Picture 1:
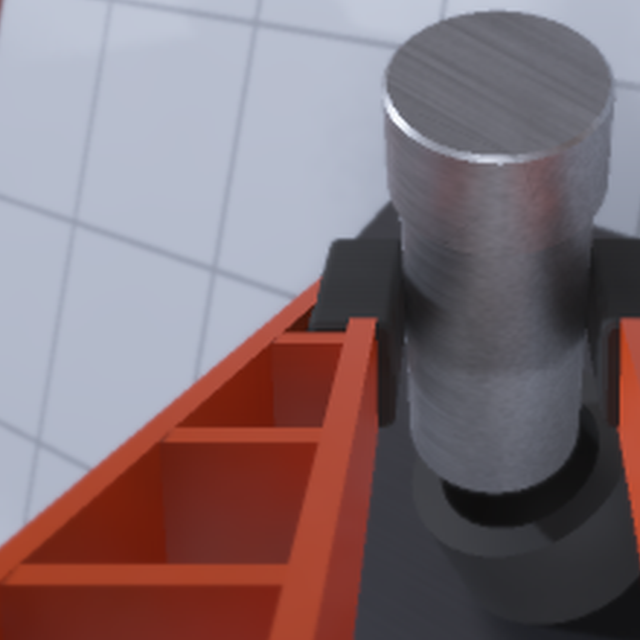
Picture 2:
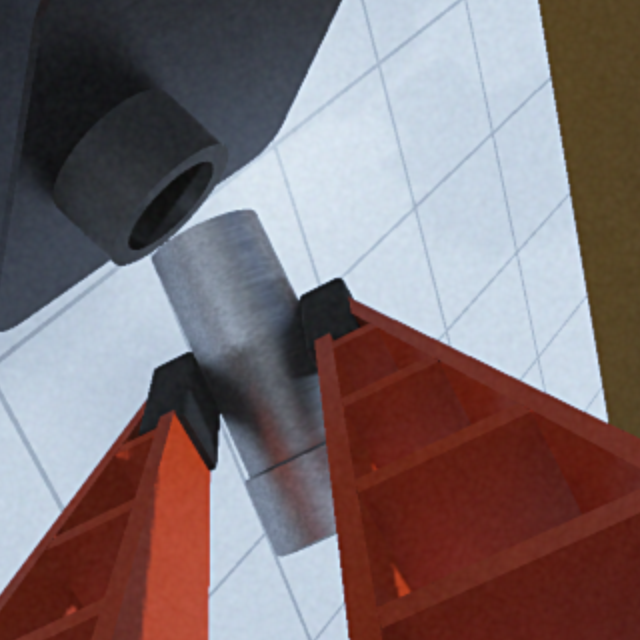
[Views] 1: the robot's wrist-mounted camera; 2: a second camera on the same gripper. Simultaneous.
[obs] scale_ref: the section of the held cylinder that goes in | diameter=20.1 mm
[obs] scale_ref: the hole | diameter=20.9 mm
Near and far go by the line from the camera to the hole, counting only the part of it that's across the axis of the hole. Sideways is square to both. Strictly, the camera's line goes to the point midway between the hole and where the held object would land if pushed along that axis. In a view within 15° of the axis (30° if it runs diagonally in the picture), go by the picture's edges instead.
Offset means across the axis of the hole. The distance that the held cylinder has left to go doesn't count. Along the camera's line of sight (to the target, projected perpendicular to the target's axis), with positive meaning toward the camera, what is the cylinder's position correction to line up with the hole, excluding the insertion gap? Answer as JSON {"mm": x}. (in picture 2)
{"mm": -1.3}
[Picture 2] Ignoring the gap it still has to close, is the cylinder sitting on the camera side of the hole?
Yes
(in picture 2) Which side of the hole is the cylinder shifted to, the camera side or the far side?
The camera side, 1.3 mm.
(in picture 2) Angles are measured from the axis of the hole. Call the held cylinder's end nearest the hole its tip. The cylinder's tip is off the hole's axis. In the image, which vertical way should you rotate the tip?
Down
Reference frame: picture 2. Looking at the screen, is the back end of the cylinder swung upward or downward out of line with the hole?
downward
